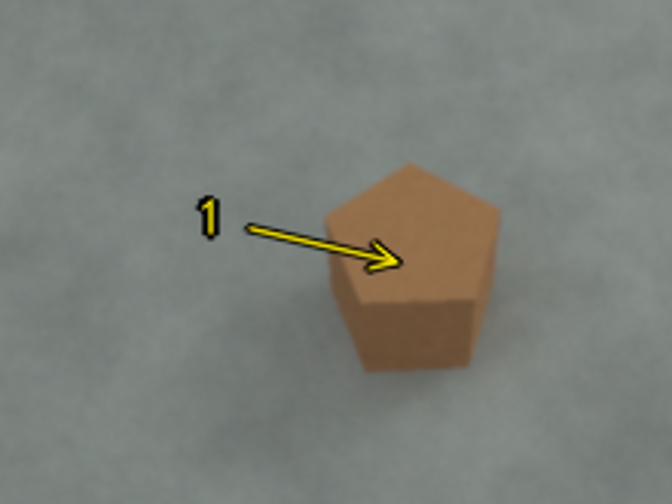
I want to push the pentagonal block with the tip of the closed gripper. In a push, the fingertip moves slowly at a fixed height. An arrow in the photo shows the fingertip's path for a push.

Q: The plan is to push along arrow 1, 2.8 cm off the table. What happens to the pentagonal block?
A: It slides along with almost no turn.

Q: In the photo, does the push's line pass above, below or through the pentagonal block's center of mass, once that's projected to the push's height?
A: Through it

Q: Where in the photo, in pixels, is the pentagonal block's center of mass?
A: (413, 274)

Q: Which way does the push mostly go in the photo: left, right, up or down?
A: right

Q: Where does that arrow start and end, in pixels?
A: From (249, 228) to (396, 261)
